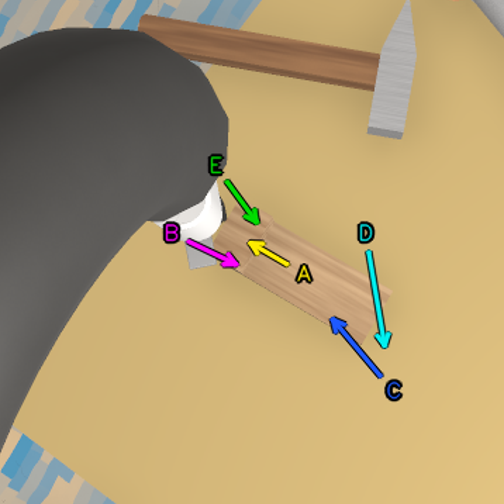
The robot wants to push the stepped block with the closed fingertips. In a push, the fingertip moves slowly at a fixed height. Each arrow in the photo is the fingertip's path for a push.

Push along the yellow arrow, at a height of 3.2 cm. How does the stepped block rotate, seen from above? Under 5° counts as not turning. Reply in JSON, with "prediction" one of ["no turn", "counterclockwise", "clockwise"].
{"prediction": "no turn"}
